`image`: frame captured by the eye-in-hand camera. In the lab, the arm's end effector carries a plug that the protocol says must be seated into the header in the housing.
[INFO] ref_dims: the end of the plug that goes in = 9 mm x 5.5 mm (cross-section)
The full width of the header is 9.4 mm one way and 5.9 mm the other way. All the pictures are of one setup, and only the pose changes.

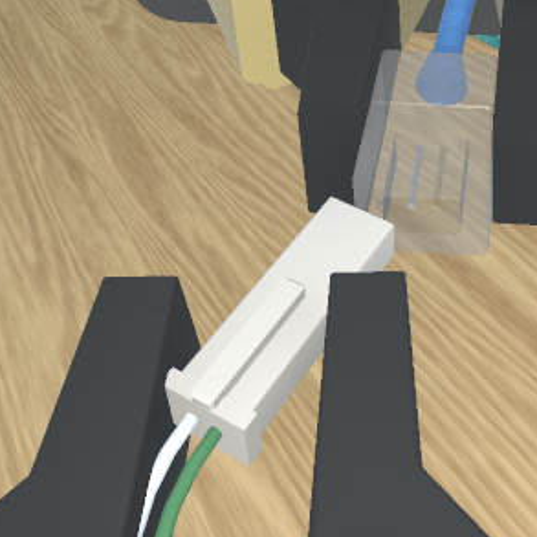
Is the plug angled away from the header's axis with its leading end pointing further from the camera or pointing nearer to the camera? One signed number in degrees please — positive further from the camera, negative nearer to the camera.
-4
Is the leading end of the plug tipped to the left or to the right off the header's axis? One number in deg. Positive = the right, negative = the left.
23
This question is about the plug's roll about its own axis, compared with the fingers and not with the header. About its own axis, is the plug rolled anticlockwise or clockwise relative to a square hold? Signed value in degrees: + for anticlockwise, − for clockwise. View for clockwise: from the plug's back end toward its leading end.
-2
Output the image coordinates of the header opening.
[421, 216]

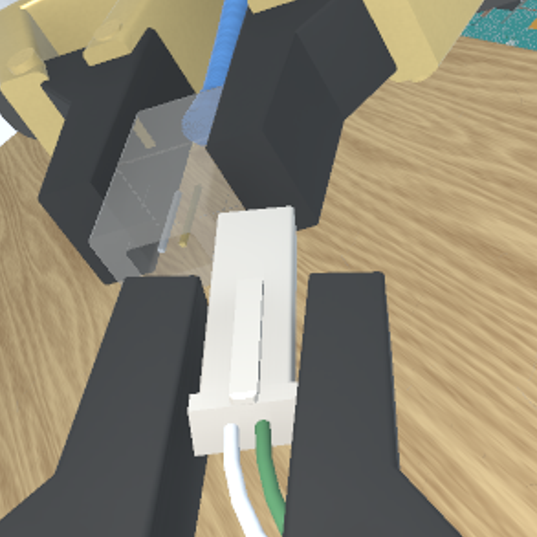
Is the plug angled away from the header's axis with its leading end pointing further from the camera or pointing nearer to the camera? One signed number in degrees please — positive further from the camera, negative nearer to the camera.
8
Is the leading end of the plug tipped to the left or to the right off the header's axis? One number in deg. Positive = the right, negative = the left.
-5
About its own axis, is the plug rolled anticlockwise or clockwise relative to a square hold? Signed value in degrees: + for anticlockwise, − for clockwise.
0
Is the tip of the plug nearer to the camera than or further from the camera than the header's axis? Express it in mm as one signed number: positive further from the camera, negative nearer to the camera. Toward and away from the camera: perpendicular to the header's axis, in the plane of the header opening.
-9.3
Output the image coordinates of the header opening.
[169, 257]

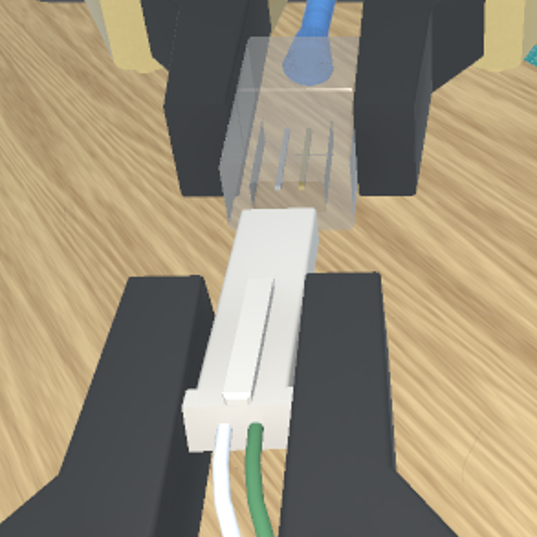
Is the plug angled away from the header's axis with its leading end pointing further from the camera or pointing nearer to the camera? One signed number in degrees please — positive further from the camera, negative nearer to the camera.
11
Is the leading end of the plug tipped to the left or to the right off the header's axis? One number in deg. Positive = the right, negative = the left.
2
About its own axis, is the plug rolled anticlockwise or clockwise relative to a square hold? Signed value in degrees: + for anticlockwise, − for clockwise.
0
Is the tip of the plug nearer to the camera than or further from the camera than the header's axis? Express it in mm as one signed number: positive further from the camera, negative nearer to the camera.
-2.2
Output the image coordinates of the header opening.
[288, 197]

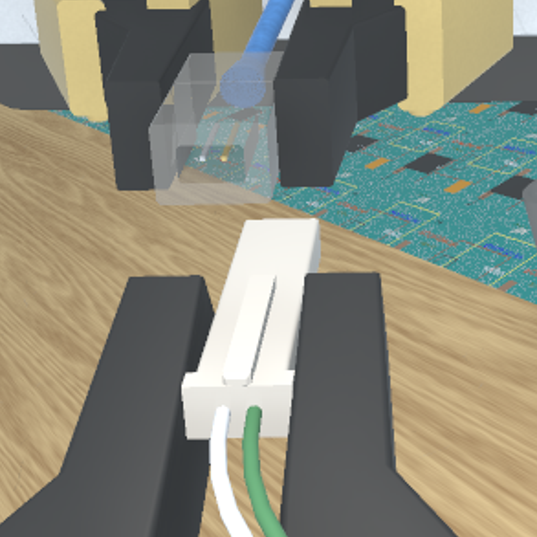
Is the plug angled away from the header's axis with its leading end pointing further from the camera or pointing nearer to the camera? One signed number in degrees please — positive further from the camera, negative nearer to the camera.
0
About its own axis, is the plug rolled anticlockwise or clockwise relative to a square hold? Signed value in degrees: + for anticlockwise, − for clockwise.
0
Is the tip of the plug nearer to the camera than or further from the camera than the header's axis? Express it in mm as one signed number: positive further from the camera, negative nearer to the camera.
-5.4
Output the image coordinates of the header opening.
[210, 164]

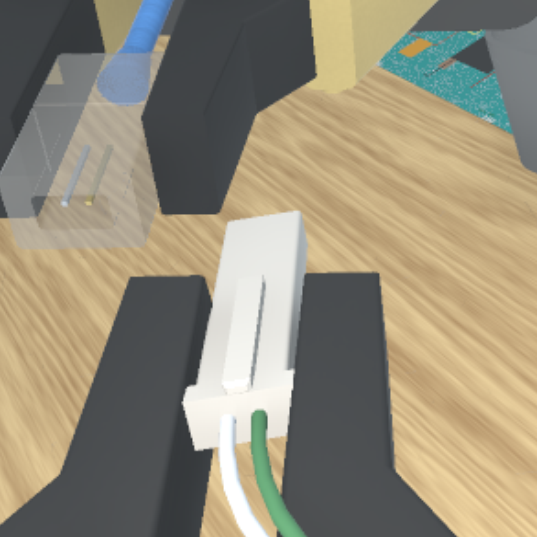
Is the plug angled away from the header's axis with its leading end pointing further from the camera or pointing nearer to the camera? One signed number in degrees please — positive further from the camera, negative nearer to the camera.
12
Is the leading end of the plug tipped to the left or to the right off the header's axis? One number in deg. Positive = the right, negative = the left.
0
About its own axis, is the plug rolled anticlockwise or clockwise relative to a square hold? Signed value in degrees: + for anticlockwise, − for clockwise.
6
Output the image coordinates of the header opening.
[72, 212]

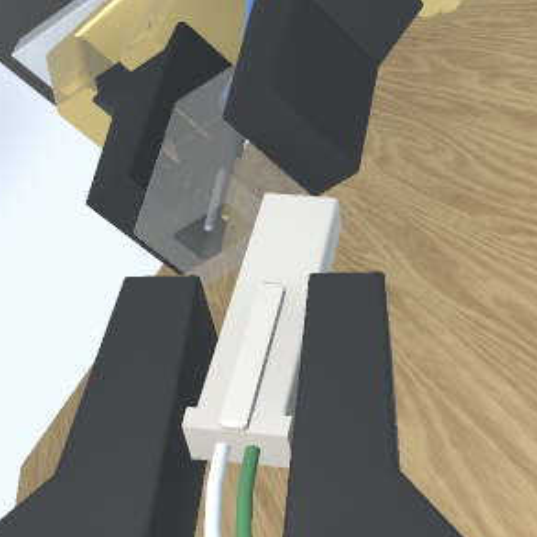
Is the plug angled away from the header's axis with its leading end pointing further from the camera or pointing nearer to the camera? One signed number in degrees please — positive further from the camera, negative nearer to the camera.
-6
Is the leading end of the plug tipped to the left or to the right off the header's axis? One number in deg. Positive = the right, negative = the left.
5
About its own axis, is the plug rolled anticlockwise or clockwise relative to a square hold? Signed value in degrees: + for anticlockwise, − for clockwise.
0
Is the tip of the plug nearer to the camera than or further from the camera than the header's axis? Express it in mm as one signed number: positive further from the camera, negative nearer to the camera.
-8.0
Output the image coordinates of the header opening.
[214, 232]

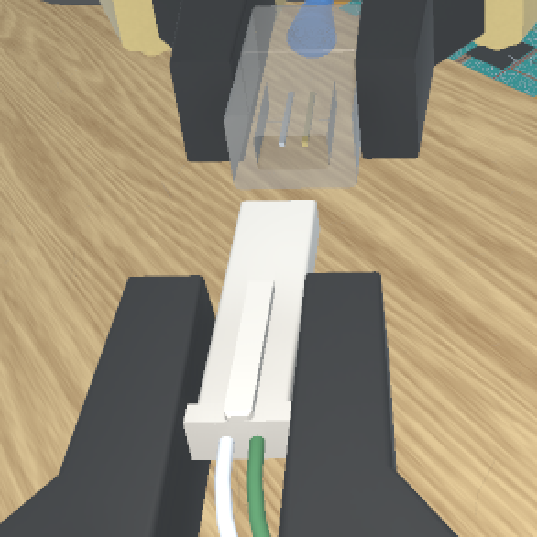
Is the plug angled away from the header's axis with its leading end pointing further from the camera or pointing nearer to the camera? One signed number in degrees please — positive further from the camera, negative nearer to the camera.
0
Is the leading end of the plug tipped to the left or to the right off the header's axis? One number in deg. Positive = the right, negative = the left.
0
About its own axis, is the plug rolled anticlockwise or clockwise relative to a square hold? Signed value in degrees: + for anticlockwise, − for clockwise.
0
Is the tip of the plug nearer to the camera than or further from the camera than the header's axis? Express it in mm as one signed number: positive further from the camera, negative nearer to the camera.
0.0
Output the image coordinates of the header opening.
[291, 152]

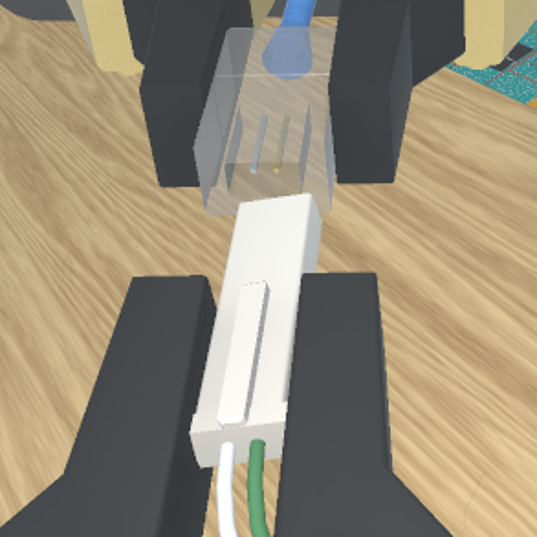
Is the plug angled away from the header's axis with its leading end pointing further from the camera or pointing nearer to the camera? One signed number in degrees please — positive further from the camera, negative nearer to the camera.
-3
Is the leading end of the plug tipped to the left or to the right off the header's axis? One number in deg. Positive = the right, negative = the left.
0
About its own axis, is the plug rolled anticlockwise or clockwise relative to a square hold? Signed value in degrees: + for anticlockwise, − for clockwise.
10
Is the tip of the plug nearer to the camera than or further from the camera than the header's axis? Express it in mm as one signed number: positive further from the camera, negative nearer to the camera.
-2.5
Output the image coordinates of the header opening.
[263, 179]
